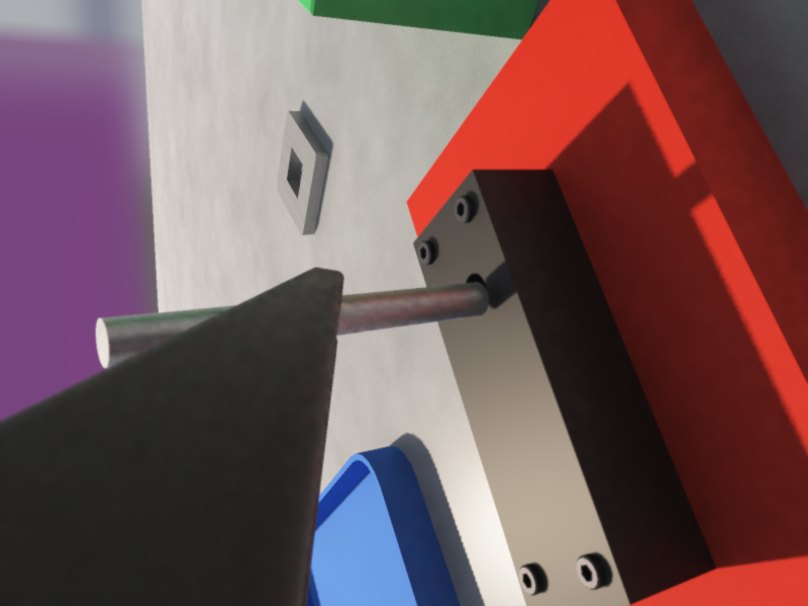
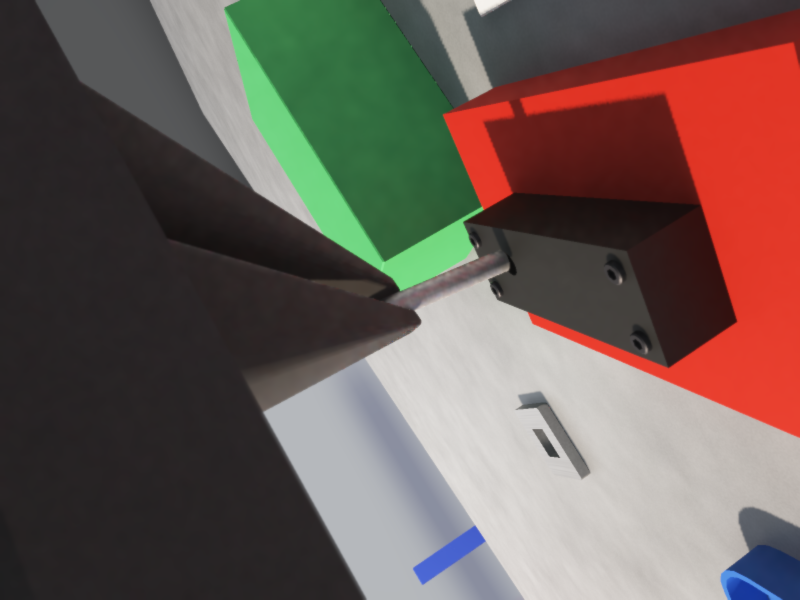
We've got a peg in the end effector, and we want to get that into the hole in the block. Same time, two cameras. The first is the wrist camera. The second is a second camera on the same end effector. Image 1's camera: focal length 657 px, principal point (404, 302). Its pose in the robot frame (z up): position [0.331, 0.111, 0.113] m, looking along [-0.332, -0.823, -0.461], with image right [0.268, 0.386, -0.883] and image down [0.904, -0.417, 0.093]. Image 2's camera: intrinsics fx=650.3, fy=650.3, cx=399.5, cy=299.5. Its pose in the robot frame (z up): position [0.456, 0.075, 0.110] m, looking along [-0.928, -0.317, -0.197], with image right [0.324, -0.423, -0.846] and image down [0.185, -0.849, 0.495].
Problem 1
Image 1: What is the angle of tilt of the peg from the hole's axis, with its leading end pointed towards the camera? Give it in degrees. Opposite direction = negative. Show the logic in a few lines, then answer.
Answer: If it were straight, the peg would be seen about 56° from end-on
It's seen about 47° from end-on
Its rear end leans 56 - 47 = 9° towards the camera, so its leading end points away from the camera
Answer: -9

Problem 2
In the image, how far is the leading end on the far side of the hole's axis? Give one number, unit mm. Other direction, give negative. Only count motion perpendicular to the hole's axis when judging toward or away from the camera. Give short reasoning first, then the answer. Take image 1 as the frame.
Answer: Image 1: leading end at (477, 299), hole at (475, 292)
Image 2: leading end at (503, 260), hole at (508, 263)
Let g be the gap along the axis, d the offset away from image 1's camera, and s the offset downward in image 1
s ≈ 1.2 mm
In image 1 it looks -0.1 mm out along the axis: 0.83 g + 0.56 d = -0.1
In image 2 it looks -1.6 mm across the axis (down is positive): 0.73 d + 0.68 s = -1.6
Solving: g = 2.1 mm, d = -3.3 mm
Answer: -3.3

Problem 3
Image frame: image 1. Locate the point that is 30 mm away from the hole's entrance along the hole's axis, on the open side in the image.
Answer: (332, 307)

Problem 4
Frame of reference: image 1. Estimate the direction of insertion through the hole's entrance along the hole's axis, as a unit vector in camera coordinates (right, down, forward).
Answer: [0.88, -0.09, 0.46]

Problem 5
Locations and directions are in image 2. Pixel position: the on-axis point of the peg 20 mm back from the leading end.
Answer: (442, 286)

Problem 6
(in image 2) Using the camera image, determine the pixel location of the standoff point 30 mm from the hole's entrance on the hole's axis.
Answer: (420, 315)

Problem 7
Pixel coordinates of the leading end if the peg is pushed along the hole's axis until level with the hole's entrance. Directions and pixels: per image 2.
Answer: (509, 256)

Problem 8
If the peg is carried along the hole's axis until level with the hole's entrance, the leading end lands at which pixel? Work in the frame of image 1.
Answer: (486, 298)
